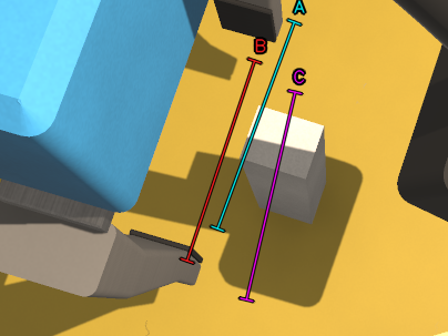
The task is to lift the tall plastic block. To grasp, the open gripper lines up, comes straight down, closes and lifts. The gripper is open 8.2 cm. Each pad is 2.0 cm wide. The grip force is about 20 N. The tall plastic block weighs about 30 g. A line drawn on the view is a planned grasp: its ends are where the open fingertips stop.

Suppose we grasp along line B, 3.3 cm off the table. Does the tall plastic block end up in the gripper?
No.
